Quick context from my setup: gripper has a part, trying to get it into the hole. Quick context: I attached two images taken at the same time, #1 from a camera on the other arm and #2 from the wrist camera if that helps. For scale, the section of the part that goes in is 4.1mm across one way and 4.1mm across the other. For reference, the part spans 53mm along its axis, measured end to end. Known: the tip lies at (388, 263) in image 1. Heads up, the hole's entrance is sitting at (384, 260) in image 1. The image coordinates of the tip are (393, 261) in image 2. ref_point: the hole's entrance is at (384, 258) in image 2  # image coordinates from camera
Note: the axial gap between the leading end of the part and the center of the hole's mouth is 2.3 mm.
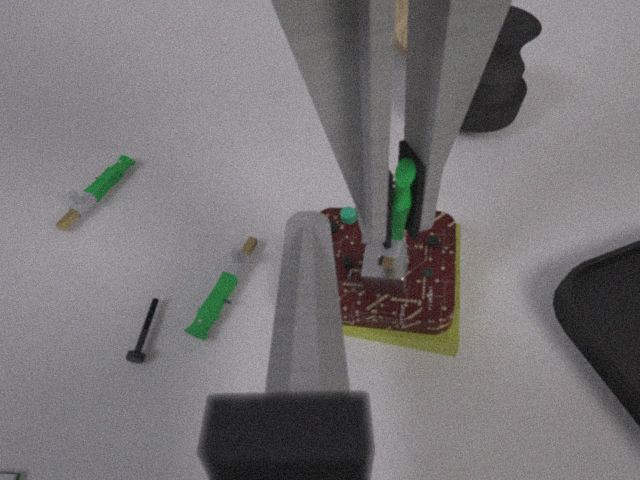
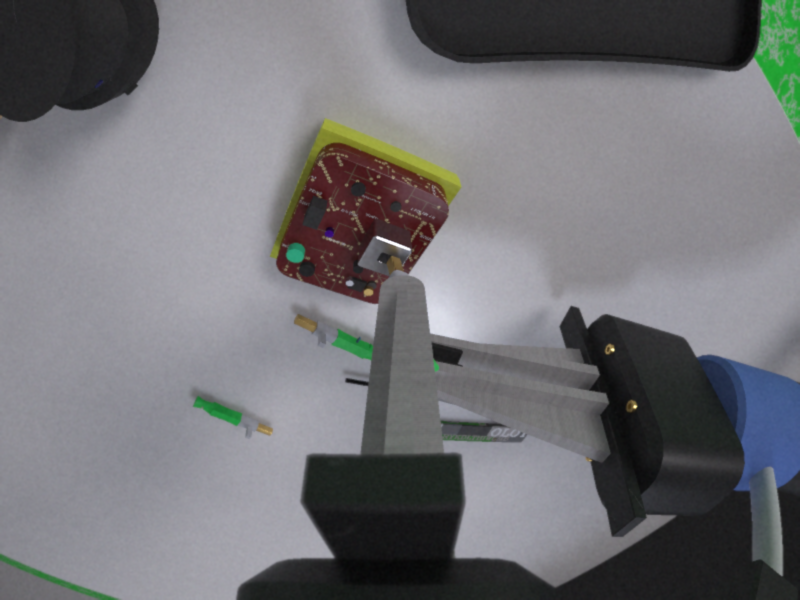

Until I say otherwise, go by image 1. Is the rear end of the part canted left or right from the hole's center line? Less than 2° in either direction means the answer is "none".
Right
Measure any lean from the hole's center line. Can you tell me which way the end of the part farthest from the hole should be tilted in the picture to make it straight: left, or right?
Left
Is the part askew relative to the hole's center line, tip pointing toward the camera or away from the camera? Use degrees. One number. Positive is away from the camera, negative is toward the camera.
7
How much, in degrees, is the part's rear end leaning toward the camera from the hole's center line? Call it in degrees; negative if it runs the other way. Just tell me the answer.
7
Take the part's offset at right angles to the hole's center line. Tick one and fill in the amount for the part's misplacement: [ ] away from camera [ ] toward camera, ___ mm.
Toward camera, 3.0 mm
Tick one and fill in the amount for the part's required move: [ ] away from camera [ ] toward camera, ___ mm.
Away from camera, 3.0 mm
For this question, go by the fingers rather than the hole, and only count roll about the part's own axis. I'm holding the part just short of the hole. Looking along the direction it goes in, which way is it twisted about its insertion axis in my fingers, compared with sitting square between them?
Clockwise
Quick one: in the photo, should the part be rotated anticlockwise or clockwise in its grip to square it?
It should be rotated anticlockwise in its grip.
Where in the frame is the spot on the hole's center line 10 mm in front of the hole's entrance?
(382, 245)
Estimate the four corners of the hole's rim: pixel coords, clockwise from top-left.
(378, 255), (390, 256), (389, 266), (377, 265)
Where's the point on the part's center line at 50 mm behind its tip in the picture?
(403, 179)
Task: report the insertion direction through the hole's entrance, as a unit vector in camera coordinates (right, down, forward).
[0.19, 0.62, 0.76]
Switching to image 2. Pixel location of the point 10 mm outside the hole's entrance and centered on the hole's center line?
(384, 276)
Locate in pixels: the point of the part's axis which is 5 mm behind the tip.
(395, 268)
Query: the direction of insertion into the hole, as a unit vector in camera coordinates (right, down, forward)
[-0.04, -0.72, 0.69]
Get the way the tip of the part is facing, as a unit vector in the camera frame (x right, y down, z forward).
[-0.19, -0.64, 0.74]
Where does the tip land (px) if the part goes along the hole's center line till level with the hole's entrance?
(393, 257)
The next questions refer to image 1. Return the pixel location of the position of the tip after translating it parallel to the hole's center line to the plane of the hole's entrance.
(388, 266)
